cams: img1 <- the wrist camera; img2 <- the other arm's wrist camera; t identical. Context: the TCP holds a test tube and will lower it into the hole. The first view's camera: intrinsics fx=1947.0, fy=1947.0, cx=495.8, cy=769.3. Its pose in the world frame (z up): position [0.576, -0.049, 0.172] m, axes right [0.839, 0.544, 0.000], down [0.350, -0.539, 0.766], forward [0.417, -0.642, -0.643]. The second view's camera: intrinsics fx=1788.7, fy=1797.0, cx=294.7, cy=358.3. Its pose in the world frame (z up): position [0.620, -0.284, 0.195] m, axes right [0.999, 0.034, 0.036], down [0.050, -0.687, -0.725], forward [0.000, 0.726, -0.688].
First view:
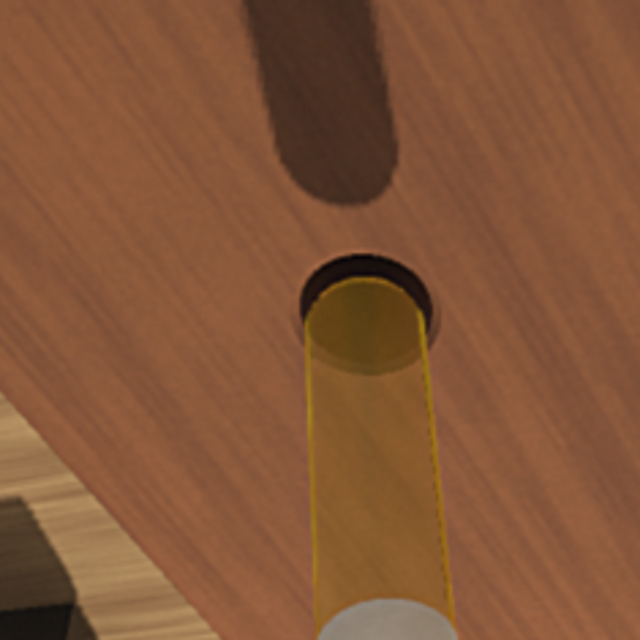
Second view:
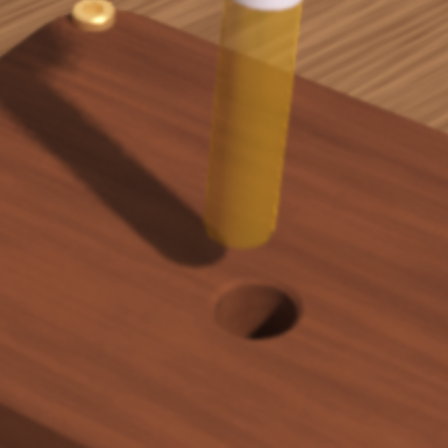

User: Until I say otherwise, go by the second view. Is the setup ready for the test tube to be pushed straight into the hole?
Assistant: Not yet. Tilt the test tube's tail end 4 deg left and 3 deg to the near side, pivoting on its tip. Move the test tube 2.2 mm right and 4.7 mm to the near side. Then push it straight in.
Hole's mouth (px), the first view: (365, 315)
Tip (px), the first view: (364, 322)
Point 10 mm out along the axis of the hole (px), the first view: (359, 403)
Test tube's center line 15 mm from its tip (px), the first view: (374, 467)
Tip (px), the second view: (238, 229)
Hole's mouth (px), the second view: (255, 307)
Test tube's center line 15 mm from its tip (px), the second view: (250, 120)
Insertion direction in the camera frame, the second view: [-0.04, 0.73, 0.69]
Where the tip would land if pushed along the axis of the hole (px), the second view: (237, 280)
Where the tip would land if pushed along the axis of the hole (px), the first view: (368, 255)

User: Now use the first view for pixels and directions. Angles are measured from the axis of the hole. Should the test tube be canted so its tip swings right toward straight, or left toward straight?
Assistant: Right

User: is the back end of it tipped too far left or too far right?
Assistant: right

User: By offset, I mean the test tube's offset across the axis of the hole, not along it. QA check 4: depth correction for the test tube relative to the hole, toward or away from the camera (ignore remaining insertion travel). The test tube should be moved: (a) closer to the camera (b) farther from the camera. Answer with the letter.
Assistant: b

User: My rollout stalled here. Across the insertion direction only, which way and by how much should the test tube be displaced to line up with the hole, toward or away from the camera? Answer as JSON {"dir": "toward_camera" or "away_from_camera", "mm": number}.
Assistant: {"dir": "away_from_camera", "mm": 5.2}
